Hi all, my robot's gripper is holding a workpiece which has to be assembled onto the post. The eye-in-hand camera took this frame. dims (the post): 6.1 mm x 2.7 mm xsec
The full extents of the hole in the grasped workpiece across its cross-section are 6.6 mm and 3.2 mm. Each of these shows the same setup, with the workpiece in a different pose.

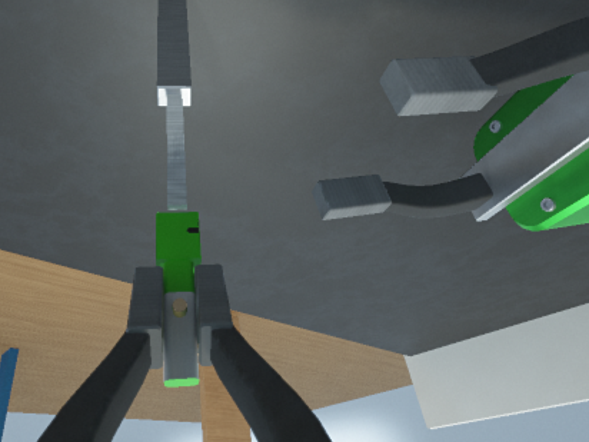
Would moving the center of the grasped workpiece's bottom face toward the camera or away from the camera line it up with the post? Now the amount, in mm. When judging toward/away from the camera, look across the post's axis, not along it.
0.0 mm
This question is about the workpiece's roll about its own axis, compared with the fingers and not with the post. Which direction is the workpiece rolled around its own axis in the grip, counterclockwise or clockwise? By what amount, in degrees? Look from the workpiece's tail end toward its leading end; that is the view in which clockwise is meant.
0°

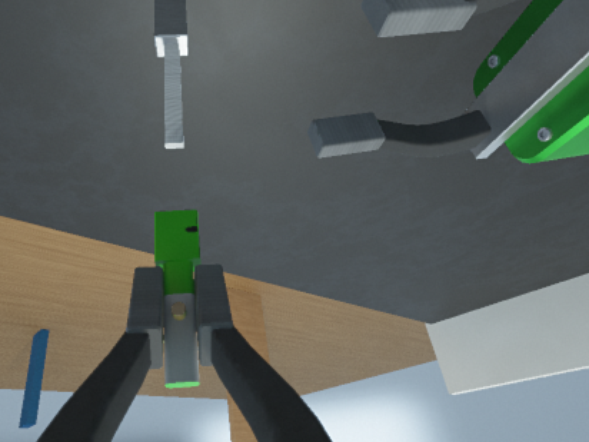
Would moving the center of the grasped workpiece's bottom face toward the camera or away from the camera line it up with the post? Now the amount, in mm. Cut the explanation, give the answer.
Toward, 3.1 mm
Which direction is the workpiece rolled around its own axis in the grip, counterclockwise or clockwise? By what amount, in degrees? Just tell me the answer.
Counterclockwise, 3°

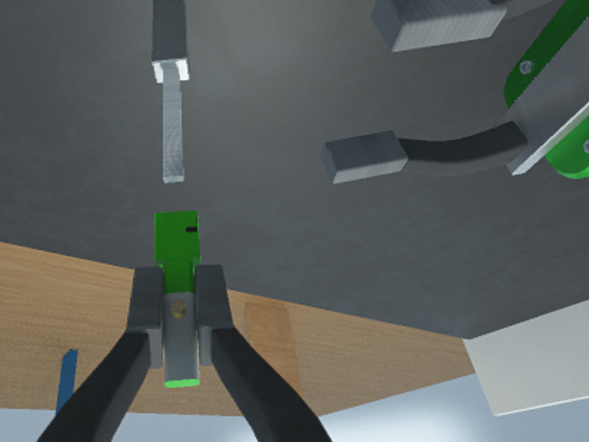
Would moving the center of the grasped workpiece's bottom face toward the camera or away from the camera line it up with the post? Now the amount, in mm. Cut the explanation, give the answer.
Toward, 7.7 mm
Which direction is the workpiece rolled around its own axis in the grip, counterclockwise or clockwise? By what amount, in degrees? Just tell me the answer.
Counterclockwise, 5°

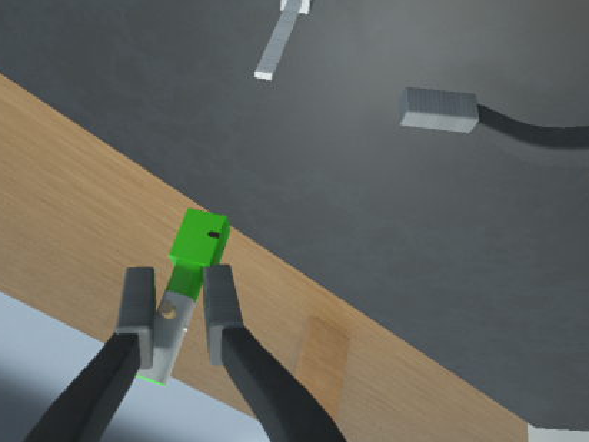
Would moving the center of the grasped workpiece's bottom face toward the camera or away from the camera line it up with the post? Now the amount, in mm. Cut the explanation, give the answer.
Toward, 6.4 mm
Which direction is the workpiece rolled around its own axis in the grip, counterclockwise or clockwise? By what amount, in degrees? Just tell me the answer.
Counterclockwise, 13°
